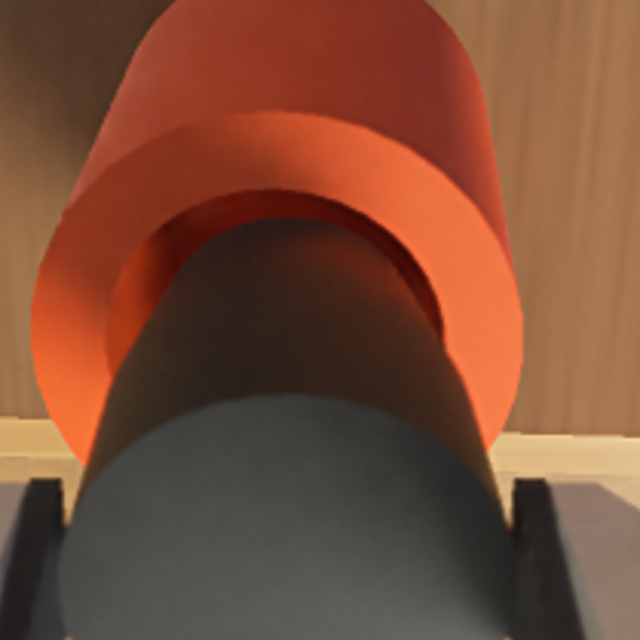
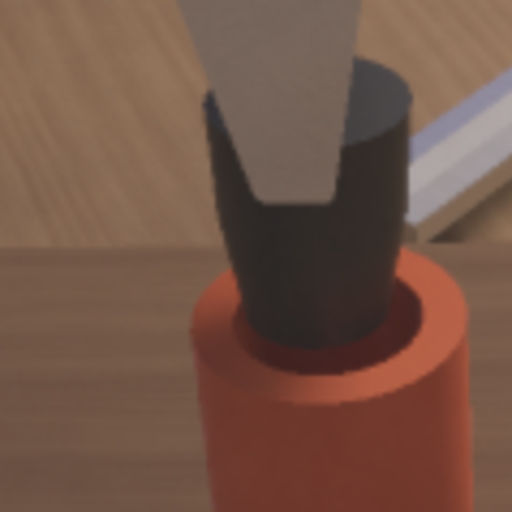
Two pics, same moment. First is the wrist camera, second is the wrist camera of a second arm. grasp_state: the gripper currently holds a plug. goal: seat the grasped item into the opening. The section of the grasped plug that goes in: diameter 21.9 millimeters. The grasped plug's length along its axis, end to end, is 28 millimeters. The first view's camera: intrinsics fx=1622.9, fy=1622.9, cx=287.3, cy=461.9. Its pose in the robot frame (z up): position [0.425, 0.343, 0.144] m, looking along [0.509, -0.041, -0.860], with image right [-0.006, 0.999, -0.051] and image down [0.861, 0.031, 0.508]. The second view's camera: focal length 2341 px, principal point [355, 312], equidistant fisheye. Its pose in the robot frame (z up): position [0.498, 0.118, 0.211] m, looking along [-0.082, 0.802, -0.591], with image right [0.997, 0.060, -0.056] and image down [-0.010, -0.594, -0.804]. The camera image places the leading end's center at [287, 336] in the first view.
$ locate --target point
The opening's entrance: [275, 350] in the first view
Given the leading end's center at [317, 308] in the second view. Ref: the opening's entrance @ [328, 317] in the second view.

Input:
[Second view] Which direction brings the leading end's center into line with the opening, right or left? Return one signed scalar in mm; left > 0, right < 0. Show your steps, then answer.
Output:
Leading end at [317, 308], opening at [328, 317]
Gap along the axis ≈ 0.6 mm
Pushed straight in, it lands at [317, 313]
Its miss has a component of 10.4 px left
Scale that way ≈ 8.53 px/mm
Offset = 10.4 / 8.53 = 1.2 mm
Answer: -1.2

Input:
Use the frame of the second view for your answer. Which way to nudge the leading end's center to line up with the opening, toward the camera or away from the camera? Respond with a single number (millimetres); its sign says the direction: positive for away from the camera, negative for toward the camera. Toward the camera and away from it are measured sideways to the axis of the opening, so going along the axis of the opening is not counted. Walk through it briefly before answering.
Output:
The second view: leading end at [317, 308], opening at [328, 317]
The first view: leading end at [287, 336], opening at [275, 350]
Let g be the gap along the axis, d the offset away from the second view's camera, and s the offset to the right in the second view
s ≈ -1.2 mm
In the second view it looks 1.1 mm out along the axis: 0.81 g + 0.59 d = 1.1
In the first view it looks 0.7 mm across the axis (right is positive): 0.97 d + 0.23 s = 0.7
Solving: g = 0.6 mm, d = 1.0 mm
Answer: -1.0

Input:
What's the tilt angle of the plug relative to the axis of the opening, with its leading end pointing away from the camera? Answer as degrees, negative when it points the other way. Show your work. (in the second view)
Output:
If it were straight, the plug would be seen about 54° from end-on
It's seen about 57° from end-on
Its back end leans 57 - 54 = 3° away from the camera, so its leading end points toward the camera
Answer: -3
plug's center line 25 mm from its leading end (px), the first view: [288, 559]
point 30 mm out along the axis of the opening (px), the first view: [240, 619]
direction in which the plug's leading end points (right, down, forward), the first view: [0.00, -0.53, 0.85]
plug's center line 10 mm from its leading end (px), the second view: [313, 236]
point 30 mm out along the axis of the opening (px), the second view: [310, 99]
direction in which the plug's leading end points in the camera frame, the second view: [0.03, 0.83, 0.55]
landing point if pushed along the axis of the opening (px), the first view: [288, 332]
